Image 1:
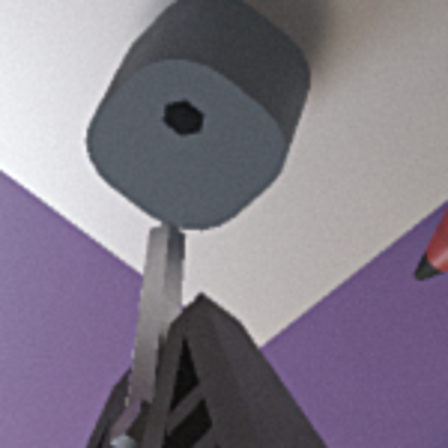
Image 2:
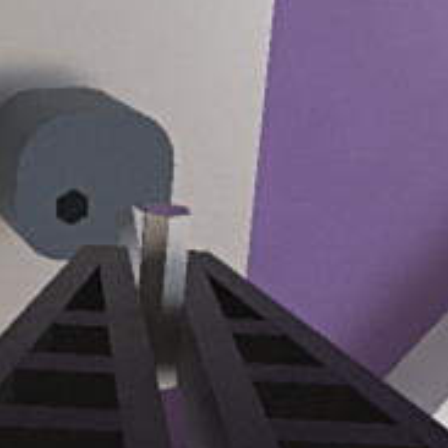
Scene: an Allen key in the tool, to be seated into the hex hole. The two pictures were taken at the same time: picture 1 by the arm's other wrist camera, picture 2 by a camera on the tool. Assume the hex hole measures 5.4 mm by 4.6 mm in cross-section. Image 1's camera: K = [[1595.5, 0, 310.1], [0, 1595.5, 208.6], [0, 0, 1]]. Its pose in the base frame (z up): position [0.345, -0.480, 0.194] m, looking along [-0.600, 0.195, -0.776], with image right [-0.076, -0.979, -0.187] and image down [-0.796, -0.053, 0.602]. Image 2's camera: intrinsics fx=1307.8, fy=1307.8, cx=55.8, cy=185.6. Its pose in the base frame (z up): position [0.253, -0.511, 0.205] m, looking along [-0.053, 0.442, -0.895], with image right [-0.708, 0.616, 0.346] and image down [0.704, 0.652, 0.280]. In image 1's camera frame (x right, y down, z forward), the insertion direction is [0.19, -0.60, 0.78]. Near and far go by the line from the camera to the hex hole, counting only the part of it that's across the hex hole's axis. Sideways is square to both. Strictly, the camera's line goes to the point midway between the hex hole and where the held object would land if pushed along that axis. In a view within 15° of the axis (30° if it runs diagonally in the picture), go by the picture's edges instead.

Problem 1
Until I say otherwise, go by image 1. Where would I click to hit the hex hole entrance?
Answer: (183, 118)
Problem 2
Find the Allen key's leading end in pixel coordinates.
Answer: (166, 239)
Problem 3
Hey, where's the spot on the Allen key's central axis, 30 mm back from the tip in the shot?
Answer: (153, 374)
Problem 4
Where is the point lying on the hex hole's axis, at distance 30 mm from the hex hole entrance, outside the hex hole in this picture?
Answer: (109, 284)
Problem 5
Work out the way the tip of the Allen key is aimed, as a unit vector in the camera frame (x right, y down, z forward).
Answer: [-0.04, -0.38, 0.92]
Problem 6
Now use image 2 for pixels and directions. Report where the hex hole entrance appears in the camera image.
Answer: (72, 207)
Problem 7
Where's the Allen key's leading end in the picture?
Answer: (130, 222)
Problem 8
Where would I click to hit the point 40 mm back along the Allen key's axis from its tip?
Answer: (154, 354)
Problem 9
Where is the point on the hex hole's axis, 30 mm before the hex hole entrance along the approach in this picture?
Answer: (165, 284)
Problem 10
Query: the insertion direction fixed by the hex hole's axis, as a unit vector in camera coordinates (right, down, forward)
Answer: [-0.35, -0.28, 0.90]
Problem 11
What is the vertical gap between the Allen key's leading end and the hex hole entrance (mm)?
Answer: 18.9 mm
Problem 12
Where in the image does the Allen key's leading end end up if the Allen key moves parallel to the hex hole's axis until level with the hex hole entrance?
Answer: (75, 180)
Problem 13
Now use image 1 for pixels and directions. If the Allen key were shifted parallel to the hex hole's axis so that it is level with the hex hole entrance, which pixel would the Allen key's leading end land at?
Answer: (208, 139)
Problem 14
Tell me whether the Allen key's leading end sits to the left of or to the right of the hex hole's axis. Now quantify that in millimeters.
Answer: Right, 3.6 mm
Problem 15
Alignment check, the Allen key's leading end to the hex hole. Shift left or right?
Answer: Left
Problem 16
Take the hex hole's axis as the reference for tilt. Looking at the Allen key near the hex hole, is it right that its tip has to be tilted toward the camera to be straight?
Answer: Yes
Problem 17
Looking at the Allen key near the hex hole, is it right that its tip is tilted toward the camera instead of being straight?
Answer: No
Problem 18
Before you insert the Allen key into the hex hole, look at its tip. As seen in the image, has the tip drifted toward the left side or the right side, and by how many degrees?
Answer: The left side, 6 degrees
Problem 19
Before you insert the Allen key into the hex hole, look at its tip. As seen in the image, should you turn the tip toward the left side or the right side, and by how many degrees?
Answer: The right side, 6 degrees
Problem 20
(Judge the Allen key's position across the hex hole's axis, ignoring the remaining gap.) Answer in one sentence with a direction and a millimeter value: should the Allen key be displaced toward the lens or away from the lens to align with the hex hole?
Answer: It should be displaced 1.4 mm toward the lens.
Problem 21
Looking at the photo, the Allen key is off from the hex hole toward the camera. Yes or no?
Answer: No
